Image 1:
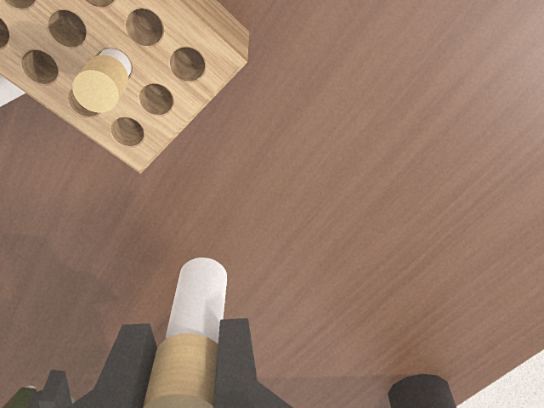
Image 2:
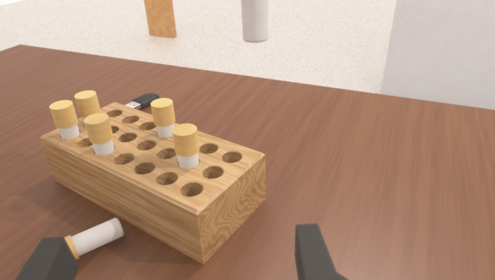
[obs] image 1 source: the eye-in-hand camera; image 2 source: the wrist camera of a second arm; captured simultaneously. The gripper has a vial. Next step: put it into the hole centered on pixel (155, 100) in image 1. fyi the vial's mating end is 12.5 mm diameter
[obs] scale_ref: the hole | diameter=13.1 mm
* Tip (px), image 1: (204, 273)
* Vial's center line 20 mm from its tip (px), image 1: (194, 330)
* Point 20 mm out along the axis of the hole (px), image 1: (146, 123)
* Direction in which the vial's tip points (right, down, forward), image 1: [-0.01, -0.54, 0.84]
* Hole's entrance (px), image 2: (212, 171)
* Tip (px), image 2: (256, 39)
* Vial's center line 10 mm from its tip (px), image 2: (255, 18)
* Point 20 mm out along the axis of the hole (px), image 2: (210, 144)
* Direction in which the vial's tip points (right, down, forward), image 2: [0.04, 0.88, 0.47]
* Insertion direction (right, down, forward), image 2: [0.03, 0.85, 0.52]
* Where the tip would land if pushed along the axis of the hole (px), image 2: (258, 179)
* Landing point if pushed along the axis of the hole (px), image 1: (223, 130)
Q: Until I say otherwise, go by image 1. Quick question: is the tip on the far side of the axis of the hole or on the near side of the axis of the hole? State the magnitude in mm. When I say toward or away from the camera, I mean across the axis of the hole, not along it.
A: Far side, 4.3 mm
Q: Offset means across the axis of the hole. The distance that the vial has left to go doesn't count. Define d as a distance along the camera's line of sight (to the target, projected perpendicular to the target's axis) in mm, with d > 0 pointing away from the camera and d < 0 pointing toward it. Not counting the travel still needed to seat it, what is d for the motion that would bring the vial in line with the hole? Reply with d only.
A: -4.3
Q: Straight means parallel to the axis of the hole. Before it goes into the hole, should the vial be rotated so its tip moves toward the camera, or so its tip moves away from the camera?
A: It should be rotated so its tip moves toward the camera.
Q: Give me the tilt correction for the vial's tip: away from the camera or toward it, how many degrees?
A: Toward the camera, 3°
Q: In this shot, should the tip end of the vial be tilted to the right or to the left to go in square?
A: It should be tilted to the left.
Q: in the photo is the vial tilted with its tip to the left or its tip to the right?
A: right
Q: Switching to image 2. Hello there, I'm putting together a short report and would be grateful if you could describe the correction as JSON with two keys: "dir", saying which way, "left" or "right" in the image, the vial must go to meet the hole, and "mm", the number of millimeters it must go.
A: {"dir": "left", "mm": 27.0}
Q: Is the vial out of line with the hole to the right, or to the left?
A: right
